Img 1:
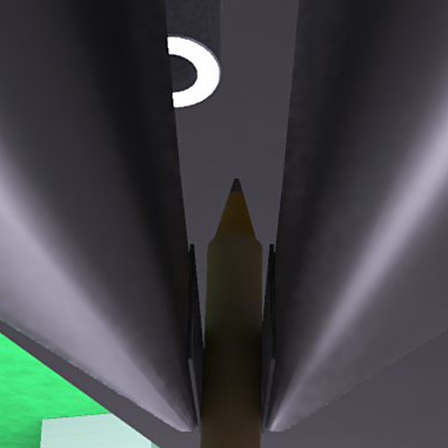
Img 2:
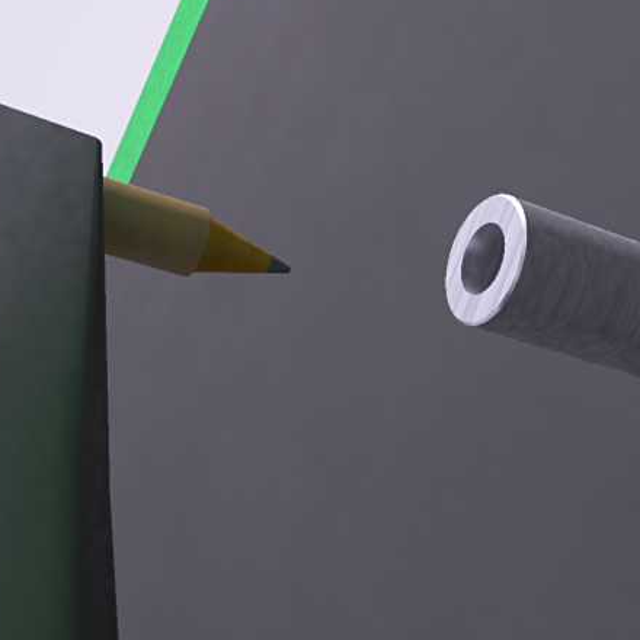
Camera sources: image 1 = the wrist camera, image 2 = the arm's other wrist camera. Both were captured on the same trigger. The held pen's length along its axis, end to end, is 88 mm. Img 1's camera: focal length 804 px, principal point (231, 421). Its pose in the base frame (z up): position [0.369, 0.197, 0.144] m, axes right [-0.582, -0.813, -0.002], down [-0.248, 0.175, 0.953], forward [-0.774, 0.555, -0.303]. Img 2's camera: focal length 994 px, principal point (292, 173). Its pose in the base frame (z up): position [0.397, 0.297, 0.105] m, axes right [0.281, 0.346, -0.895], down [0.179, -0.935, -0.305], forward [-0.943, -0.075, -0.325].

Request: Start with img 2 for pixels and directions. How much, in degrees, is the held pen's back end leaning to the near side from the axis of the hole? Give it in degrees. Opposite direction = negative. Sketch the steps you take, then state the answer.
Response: If it were straight, the held pen would be seen about 70° from end-on
It's seen about 68° from end-on
Its back end leans 70 - 68 = 2° to the near side, so its leading end points to the far side
Answer: 2

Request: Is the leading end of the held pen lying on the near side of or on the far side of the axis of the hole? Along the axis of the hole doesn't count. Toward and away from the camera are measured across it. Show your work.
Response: Img 2: leading end at (289, 270), hole at (482, 258)
Img 1: leading end at (236, 179), hole at (170, 73)
Let g be the gap along the axis, d the offset away from img 2's camera, and s the offset downward in img 2
s ≈ 10.3 mm
In img 2 it looks 25.9 mm out along the axis: 0.86 g + 0.51 d - 0.02 s = 25.9
In img 1 it looks 13.1 mm across the axis (right is positive): 0.76 d + 0.65 s = 13.1
Solving: g = 25.4 mm, d = 8.4 mm
Answer: far side

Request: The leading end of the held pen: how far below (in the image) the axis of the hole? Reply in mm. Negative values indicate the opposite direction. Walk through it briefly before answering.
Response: Leading end at (289, 270), hole at (482, 258)
Gap along the axis ≈ 25.4 mm
Pushed straight in, it lands at (435, 315)
Its miss has a component of 68.0 px toward the bottom of the picture
Scale that way ≈ 6.61 px/mm
Offset = 68.0 / 6.61 = 10.3 mm
Answer: 10.3

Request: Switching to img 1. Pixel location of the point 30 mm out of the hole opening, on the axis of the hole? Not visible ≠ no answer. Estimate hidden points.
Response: (166, 204)

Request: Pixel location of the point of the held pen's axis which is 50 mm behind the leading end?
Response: (230, 429)

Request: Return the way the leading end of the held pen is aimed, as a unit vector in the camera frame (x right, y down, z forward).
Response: [0.02, -0.94, 0.33]

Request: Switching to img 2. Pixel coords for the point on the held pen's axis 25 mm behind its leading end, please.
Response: (128, 222)

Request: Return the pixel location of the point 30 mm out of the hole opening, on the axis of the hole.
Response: (301, 198)

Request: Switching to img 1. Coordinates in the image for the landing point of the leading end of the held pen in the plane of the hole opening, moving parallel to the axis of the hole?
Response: (236, 70)

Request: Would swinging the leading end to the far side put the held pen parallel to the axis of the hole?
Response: no

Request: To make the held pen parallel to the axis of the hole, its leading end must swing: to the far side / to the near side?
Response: near side
